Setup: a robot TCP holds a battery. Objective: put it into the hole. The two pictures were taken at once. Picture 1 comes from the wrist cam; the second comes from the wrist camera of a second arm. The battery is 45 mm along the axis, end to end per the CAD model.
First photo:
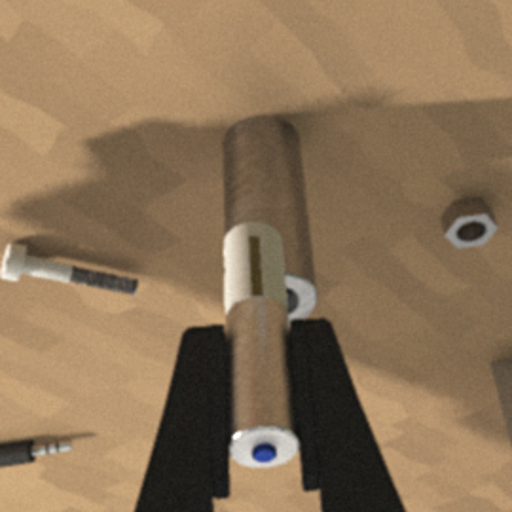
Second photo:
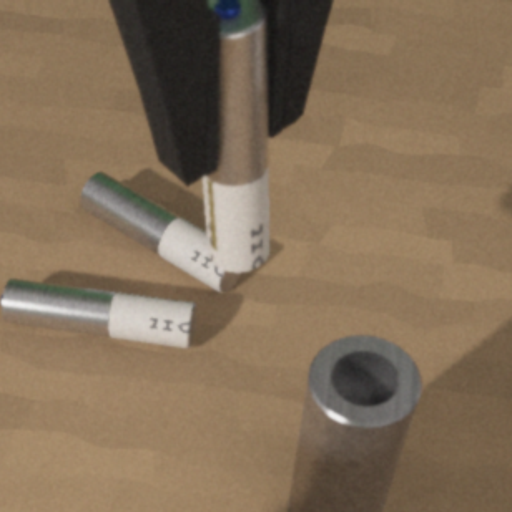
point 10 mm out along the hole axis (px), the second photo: [373, 342]
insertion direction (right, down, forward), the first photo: [-0.11, -0.73, 0.68]
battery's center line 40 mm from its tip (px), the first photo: [262, 426]
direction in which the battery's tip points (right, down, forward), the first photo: [-0.11, -0.66, 0.75]
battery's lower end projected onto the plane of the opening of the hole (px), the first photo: [251, 207]

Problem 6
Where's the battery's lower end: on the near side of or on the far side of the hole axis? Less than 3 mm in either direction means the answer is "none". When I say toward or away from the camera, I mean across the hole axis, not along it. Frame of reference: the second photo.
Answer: far side

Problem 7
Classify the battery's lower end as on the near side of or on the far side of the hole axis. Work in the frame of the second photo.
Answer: far side
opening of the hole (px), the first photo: [272, 302]

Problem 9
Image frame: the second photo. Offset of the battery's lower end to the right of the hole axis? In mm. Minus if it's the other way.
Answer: -24.1

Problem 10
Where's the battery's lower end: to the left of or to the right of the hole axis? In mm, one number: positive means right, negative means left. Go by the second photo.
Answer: -24.1
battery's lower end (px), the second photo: [239, 252]
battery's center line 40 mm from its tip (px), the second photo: [229, 40]
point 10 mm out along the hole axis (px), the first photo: [275, 341]
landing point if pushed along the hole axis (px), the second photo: [237, 284]

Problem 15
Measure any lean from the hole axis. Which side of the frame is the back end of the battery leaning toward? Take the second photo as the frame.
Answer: Left

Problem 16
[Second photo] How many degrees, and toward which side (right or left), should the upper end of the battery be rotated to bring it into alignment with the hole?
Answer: 4.2° to the right

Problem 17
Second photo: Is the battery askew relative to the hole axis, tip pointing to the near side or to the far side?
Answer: near side

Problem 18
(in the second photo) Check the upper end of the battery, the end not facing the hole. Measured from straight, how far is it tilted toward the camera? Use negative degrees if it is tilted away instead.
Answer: -3.8°
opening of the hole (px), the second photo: [365, 378]
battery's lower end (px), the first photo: [253, 241]
